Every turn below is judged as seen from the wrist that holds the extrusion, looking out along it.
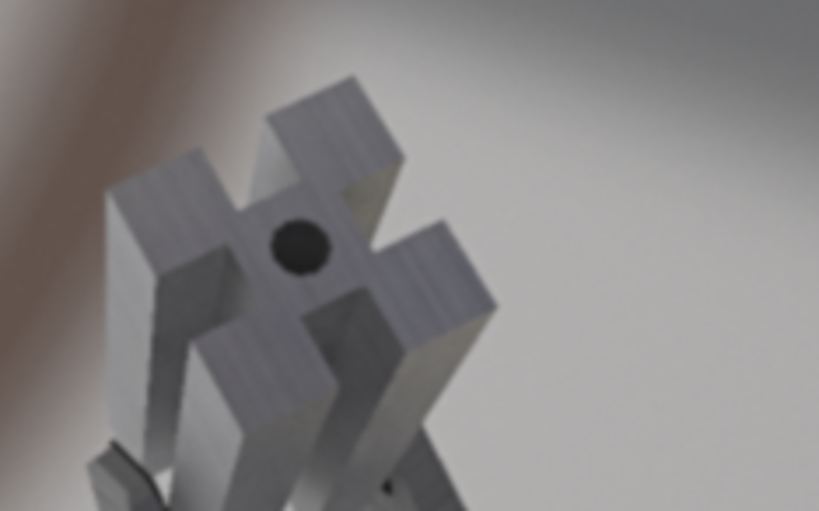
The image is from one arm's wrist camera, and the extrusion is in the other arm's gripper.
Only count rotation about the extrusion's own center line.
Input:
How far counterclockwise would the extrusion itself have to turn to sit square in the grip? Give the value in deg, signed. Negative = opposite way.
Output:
-10
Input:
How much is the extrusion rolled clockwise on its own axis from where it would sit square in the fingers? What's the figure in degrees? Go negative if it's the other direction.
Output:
-10
